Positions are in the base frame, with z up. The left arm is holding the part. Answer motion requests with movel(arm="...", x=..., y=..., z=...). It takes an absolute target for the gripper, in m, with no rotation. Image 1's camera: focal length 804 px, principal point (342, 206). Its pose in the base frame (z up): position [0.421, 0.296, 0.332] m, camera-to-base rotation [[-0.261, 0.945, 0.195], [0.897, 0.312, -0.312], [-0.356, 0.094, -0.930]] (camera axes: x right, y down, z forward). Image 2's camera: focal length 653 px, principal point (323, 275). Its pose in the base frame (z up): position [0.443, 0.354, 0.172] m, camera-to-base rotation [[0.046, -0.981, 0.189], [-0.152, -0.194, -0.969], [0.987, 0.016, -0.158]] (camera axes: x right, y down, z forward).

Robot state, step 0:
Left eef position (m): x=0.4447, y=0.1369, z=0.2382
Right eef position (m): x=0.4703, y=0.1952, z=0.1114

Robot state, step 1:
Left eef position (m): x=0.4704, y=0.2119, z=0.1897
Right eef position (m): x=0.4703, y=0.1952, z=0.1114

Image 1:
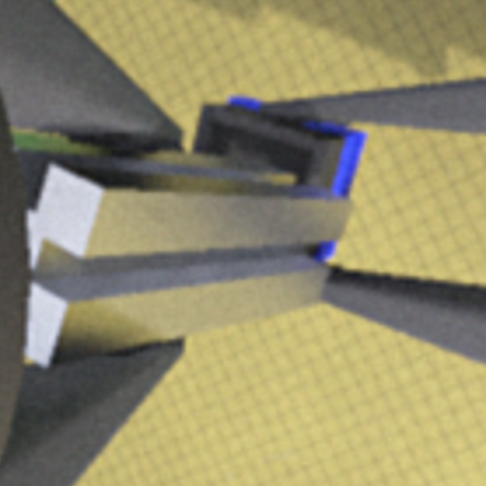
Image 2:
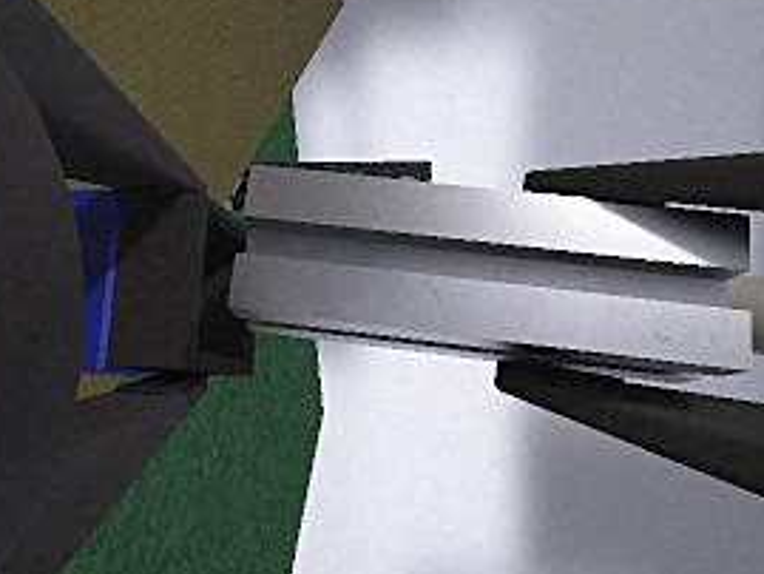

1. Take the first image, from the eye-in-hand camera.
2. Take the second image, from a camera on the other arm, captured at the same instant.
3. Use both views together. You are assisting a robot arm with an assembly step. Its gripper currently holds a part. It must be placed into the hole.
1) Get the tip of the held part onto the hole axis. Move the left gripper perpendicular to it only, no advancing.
movel(arm="left", x=0.4650, y=0.1923, z=0.1915)
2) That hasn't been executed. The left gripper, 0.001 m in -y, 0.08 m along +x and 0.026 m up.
movel(arm="left", x=0.5504, y=0.2109, z=0.2157)
